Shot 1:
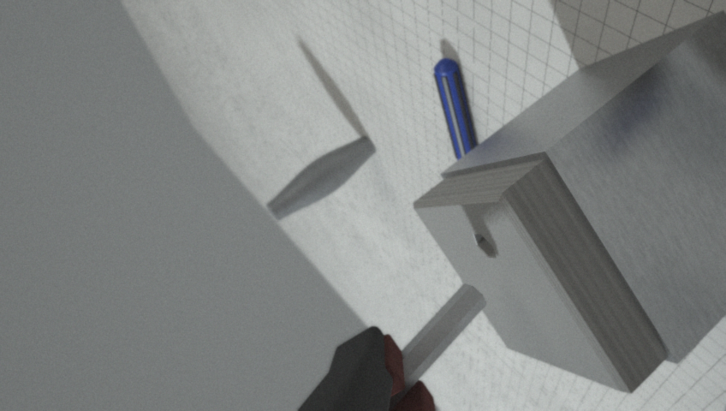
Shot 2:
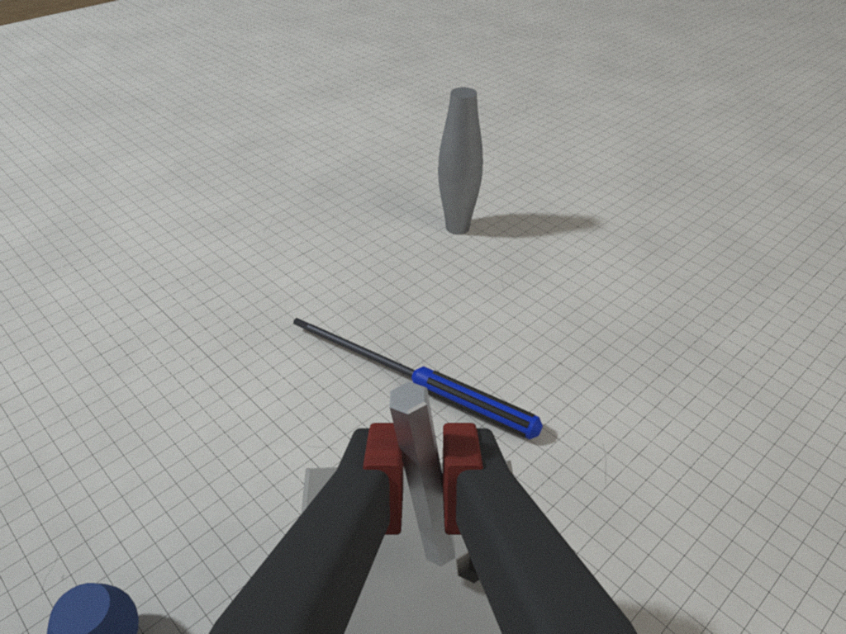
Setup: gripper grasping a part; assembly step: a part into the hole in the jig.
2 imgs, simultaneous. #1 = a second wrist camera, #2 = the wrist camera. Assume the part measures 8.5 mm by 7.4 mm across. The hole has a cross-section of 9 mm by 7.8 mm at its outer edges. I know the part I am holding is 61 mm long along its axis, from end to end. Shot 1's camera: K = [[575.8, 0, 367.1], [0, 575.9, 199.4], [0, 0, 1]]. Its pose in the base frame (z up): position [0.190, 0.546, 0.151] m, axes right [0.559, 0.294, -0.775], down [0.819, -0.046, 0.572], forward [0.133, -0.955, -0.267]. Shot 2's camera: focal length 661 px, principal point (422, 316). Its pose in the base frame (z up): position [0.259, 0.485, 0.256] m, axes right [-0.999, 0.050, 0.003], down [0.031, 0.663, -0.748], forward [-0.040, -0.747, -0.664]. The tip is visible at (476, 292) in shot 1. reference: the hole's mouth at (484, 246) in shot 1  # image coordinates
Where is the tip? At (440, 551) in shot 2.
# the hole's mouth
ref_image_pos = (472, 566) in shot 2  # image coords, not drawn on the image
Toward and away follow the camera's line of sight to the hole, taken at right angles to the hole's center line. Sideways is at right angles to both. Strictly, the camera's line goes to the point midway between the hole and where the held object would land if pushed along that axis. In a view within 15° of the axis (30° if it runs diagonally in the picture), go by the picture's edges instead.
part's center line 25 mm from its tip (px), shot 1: (415, 358)
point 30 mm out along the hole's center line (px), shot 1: (404, 311)
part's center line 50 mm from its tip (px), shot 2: (415, 429)
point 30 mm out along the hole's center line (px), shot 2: (478, 504)
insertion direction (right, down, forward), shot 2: [0.00, 0.75, 0.66]
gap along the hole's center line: 1.03 cm
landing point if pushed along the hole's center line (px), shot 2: (440, 571)
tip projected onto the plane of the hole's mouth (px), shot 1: (502, 270)
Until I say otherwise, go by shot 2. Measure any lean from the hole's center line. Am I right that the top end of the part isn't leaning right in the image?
Yes
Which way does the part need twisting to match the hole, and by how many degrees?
Counterclockwise, 3°
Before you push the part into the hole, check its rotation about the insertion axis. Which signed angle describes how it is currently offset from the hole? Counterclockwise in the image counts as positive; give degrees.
-3°
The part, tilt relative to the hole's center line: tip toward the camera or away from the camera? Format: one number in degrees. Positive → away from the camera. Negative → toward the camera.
1
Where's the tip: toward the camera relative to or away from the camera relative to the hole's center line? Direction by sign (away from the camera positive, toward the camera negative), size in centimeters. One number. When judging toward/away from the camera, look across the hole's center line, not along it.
-0.24
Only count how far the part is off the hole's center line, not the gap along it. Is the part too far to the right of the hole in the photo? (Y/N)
N
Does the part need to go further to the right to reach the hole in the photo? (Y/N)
Y
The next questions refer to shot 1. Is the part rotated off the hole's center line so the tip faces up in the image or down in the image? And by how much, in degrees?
up, 7°
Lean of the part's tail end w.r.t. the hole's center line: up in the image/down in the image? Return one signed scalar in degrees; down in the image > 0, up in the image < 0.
7
